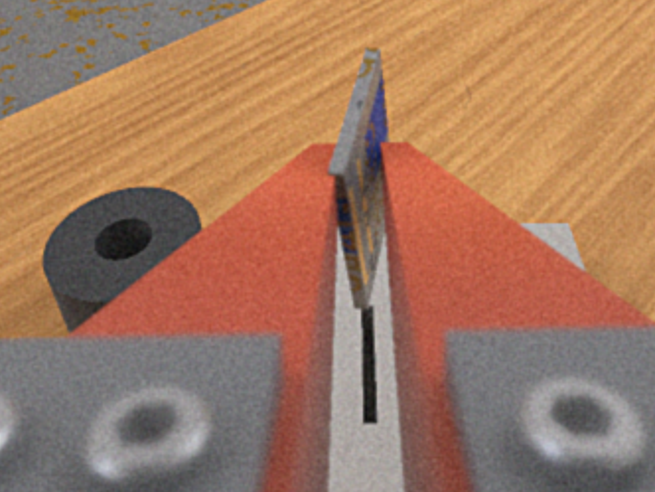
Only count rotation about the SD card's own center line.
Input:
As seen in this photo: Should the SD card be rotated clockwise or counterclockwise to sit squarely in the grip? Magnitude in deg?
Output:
Counterclockwise, 13 deg
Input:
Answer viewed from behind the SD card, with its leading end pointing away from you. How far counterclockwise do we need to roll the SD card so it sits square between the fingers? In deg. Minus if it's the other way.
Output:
13
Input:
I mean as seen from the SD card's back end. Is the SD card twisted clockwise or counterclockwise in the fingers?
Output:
Clockwise
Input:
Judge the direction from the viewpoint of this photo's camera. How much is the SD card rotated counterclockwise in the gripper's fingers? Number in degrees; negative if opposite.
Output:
-13
